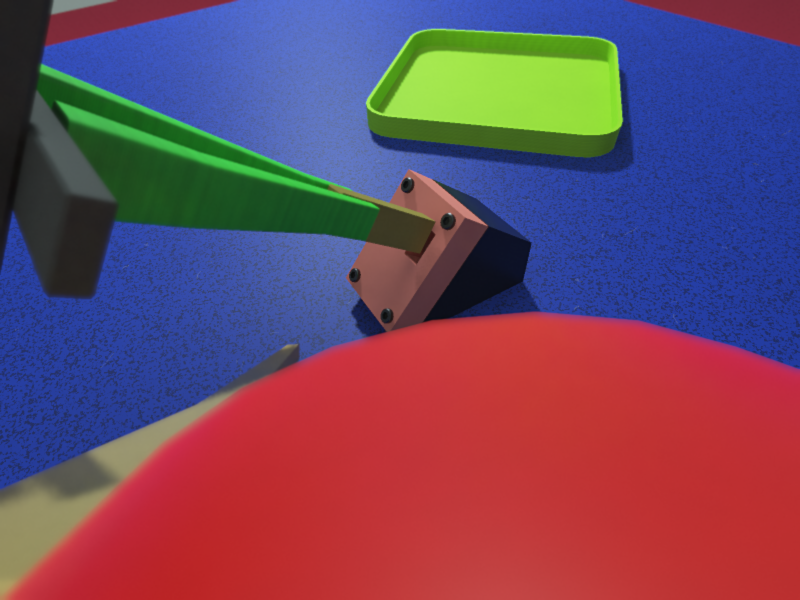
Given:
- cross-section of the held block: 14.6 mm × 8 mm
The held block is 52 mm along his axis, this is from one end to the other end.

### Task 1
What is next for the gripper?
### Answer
Tilt the held block's tail end 4.0° to the far side, pivoting on its tip. Turn it 7.6° clockwise, as seen from its tail end. Shift the held block 4.4 mm toward the bottom of the picture and 1.4 mm to the far side. Then guide it straight in.
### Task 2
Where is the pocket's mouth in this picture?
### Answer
[419, 244]
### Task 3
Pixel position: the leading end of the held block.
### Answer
[422, 233]
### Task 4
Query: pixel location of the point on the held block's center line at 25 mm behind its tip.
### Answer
[381, 222]
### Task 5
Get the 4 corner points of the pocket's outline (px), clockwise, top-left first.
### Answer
[423, 222], [435, 234], [415, 265], [404, 253]
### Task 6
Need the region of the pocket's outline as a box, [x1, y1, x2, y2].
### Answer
[404, 222, 435, 265]
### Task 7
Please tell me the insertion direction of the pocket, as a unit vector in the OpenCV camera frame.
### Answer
[0.70, 0.10, 0.71]
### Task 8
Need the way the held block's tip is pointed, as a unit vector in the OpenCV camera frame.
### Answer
[0.66, 0.06, 0.75]
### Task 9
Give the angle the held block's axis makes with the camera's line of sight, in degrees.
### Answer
39.4°
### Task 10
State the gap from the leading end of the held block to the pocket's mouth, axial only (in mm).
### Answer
1.7 mm
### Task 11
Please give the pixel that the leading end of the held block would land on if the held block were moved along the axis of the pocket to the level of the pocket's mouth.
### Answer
[425, 234]
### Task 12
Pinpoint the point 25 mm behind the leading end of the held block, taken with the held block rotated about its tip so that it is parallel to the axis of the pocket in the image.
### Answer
[378, 220]
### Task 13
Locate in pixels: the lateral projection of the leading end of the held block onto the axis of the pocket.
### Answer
[416, 243]
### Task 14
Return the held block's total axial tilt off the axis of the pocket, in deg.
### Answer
4.3°
